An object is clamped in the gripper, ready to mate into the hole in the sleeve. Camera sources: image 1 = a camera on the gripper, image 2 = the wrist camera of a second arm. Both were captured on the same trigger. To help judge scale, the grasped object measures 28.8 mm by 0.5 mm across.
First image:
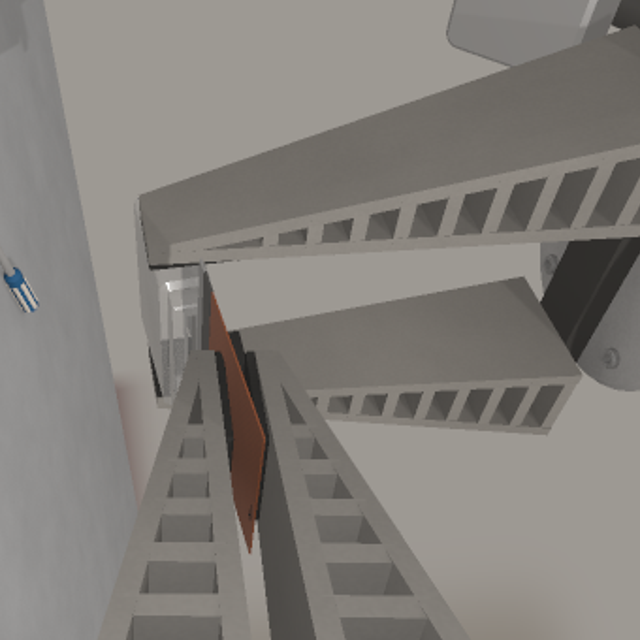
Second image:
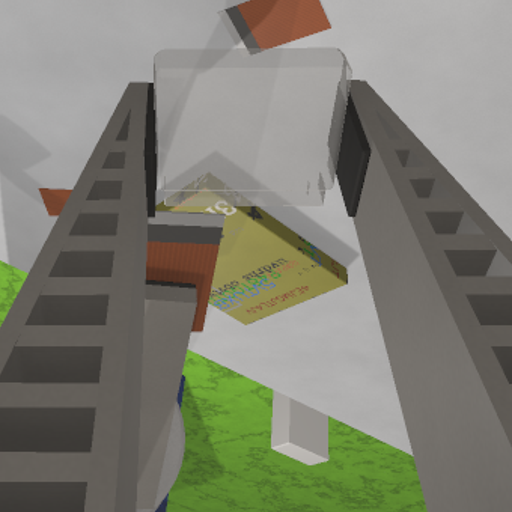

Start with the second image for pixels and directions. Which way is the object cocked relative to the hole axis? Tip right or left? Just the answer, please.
right
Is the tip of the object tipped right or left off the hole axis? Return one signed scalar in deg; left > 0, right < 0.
-6
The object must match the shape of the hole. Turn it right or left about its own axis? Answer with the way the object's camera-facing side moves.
left
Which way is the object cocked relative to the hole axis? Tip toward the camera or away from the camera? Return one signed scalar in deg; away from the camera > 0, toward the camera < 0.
-1
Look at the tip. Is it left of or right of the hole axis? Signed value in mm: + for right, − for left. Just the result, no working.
-18.0
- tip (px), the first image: [198, 321]
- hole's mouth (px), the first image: [192, 366]
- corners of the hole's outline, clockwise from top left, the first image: [188, 317], [196, 316], [195, 409], [188, 410]
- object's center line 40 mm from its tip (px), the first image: [248, 476]
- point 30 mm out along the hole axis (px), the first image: [227, 479]
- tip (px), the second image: [165, 211]
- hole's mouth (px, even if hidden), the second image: [242, 196]
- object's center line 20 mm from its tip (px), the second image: [158, 268]
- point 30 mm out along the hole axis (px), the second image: [236, 285]
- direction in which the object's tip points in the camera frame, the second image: [0.09, -0.80, -0.59]
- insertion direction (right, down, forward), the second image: [-0.02, -0.82, -0.57]
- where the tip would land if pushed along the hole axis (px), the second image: [165, 197]
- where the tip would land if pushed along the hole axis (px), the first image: [193, 305]
